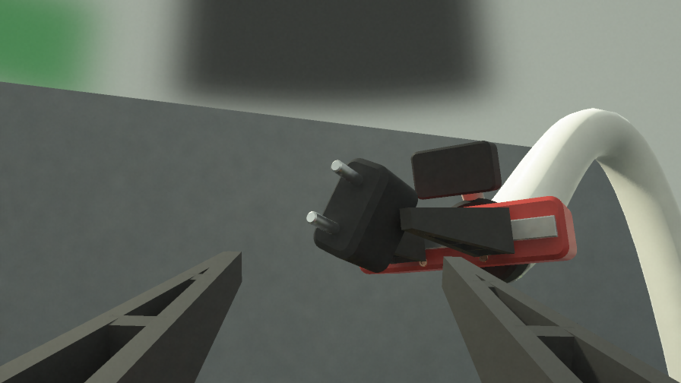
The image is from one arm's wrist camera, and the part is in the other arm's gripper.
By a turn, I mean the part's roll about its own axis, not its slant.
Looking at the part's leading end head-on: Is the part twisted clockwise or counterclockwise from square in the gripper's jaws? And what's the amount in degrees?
clockwise, 28 degrees
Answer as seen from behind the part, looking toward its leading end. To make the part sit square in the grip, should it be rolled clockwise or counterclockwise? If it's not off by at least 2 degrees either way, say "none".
clockwise
